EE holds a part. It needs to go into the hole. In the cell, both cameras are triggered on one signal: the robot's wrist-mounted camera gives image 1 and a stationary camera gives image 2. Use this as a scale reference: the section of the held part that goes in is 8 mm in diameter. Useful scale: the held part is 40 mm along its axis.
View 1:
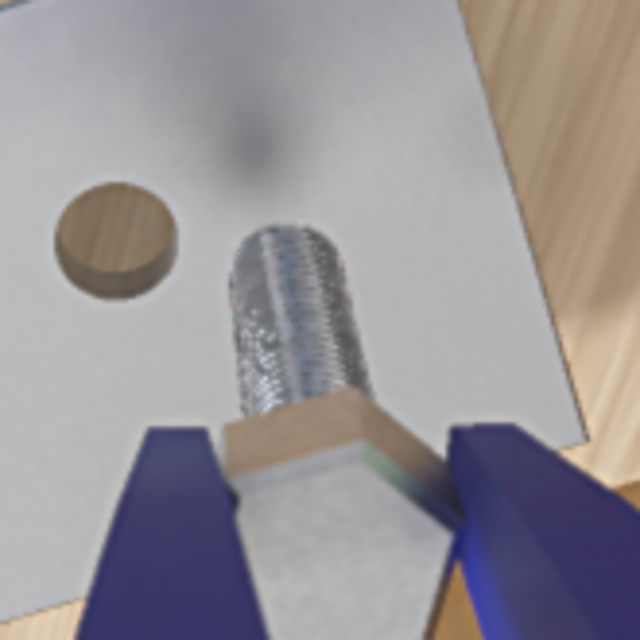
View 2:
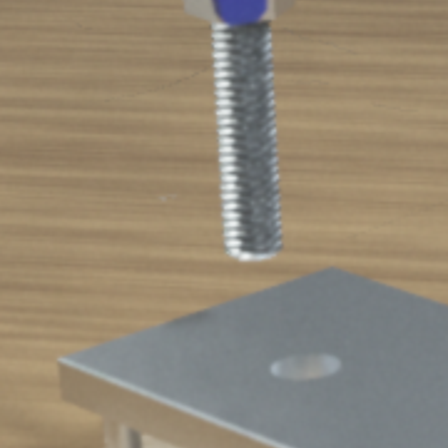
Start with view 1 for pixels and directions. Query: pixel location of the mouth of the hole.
(116, 242)
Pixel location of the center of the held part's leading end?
(286, 273)
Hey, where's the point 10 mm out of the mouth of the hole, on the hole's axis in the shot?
(119, 290)
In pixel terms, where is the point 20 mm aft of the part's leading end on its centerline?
(306, 399)
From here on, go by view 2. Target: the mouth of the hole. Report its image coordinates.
(306, 366)
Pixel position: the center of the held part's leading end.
(253, 250)
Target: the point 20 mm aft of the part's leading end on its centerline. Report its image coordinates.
(245, 105)
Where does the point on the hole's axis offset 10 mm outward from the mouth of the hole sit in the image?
(300, 294)
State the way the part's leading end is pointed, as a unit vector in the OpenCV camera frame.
[0.02, 0.91, 0.41]
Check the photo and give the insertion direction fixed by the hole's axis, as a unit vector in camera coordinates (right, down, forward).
[0.05, 0.92, 0.39]
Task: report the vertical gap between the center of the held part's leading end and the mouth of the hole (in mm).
13
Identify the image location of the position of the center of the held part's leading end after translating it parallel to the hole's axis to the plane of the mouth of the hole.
(261, 343)
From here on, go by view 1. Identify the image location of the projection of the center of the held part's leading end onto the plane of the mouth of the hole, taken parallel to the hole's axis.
(270, 211)
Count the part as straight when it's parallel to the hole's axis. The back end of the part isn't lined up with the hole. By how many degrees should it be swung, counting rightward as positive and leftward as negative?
+2°
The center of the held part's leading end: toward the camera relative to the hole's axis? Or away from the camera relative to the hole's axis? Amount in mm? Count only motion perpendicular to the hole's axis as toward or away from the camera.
1 mm toward
